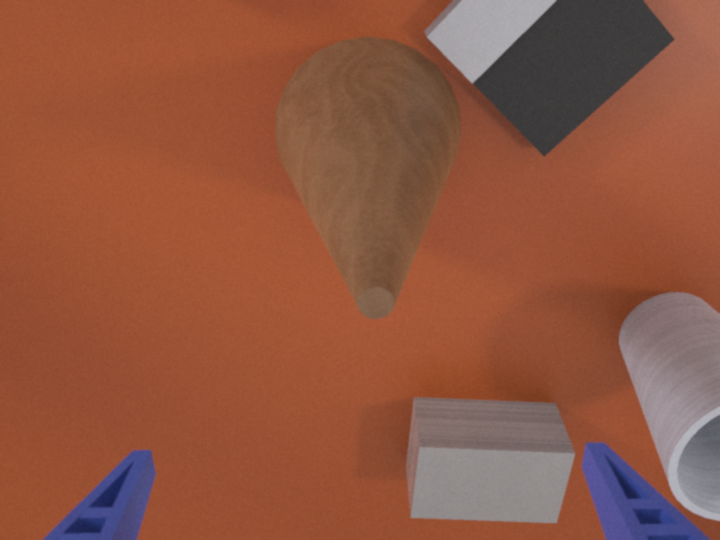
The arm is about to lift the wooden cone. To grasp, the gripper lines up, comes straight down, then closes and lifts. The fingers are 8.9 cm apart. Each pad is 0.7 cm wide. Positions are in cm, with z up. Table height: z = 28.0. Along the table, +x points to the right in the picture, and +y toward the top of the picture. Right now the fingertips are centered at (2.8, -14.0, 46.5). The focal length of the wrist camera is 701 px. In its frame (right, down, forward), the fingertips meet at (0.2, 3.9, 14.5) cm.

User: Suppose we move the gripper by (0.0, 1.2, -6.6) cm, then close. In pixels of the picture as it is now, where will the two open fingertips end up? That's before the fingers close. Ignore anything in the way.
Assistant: (207, 264) and (524, 258)

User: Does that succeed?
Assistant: Yes.

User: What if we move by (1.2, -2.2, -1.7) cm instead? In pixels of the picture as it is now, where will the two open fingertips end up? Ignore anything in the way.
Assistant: (231, 477) and (597, 471)

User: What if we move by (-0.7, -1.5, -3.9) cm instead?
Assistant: (174, 400) and (508, 395)

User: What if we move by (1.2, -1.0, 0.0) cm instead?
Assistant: (218, 495) and (635, 488)
